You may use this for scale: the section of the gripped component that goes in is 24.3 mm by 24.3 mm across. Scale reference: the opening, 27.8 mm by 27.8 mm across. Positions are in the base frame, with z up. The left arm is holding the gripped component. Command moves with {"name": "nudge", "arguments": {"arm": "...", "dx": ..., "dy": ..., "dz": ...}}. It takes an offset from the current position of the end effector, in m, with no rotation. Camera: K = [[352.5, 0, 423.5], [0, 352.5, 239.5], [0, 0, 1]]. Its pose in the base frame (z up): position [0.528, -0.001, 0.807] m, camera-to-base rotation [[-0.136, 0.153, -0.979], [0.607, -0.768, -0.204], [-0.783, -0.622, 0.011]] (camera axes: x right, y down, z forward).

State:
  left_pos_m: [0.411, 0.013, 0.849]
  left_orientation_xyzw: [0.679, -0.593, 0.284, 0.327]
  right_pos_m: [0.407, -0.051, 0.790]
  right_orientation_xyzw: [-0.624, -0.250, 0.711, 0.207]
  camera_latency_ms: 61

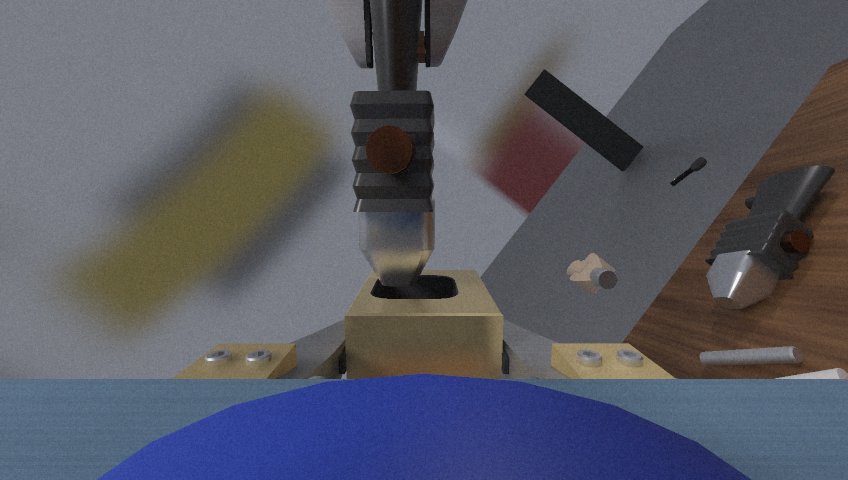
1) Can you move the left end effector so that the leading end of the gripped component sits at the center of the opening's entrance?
{"name": "nudge", "arguments": {"arm": "left", "dx": 0.000, "dy": 0.003, "dz": -0.005}}

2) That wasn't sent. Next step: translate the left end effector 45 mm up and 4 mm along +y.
{"name": "nudge", "arguments": {"arm": "left", "dx": 0.000, "dy": 0.004, "dz": 0.045}}
